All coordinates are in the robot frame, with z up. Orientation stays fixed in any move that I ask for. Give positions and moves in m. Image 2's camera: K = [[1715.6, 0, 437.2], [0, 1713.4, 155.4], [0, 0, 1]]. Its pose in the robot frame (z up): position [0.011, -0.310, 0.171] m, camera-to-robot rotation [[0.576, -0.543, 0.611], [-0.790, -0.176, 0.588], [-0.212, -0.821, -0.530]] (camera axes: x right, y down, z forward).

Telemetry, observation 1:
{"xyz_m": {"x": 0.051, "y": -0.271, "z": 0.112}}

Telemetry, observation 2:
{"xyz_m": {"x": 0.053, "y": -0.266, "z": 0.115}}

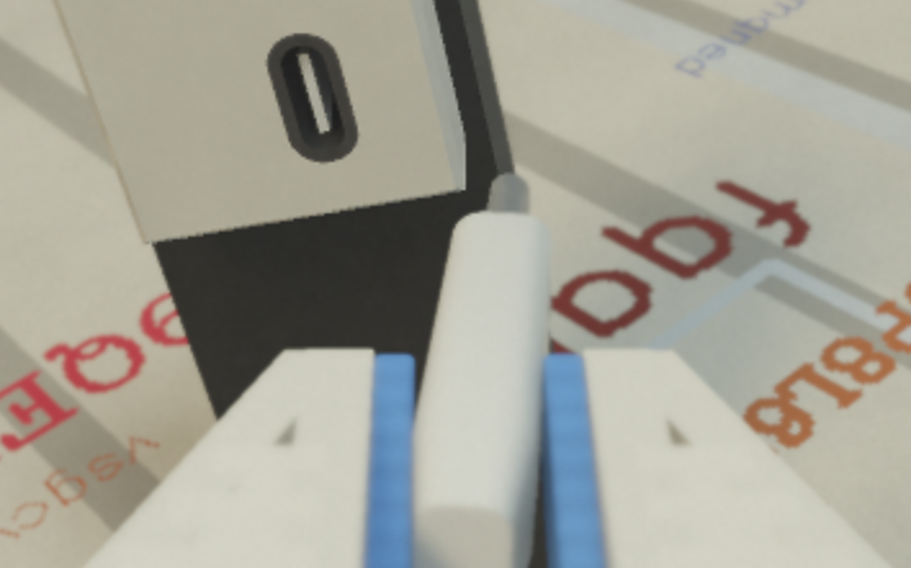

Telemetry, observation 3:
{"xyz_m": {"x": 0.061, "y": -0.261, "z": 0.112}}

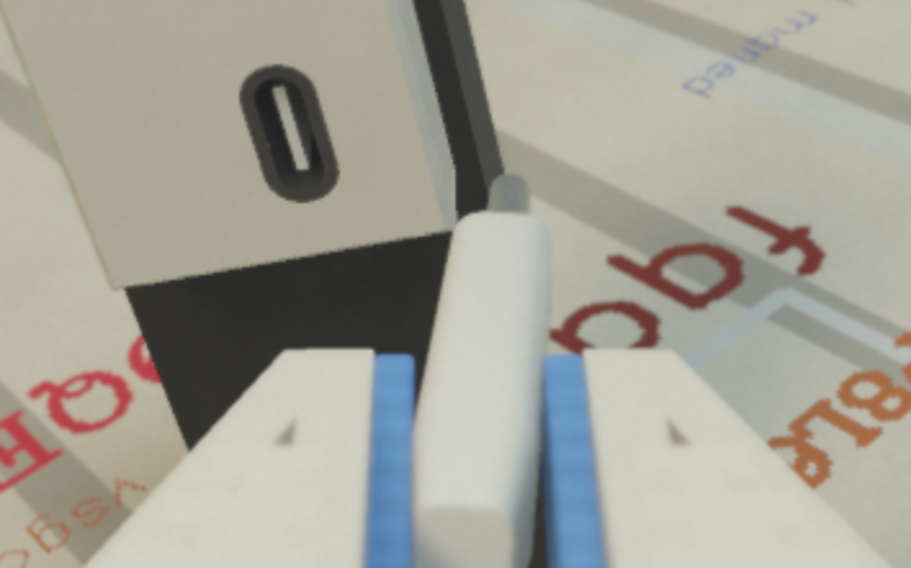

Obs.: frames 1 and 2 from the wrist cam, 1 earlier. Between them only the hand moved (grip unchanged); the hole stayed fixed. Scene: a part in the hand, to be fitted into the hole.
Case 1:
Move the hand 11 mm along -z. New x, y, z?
{"x": 0.061, "y": -0.261, "z": 0.101}
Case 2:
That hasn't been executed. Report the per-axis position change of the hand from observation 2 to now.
{"x": 0.008, "y": 0.005, "z": -0.003}
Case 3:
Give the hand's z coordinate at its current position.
0.112 m
